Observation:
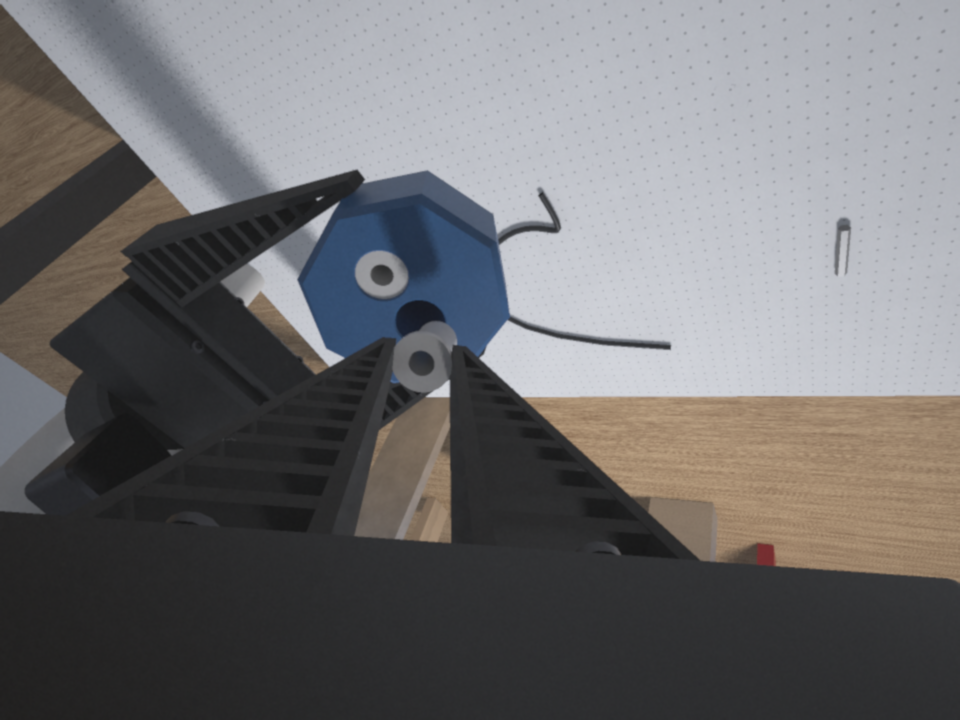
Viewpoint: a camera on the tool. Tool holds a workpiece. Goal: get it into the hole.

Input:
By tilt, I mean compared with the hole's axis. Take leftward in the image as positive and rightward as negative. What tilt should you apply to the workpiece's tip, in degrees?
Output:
10°
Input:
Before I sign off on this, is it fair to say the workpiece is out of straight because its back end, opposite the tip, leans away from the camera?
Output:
No
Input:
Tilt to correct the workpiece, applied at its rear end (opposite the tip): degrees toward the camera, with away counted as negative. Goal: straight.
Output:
-15°
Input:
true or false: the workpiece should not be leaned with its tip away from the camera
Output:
true
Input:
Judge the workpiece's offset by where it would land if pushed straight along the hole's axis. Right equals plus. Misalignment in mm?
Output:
5.4 mm
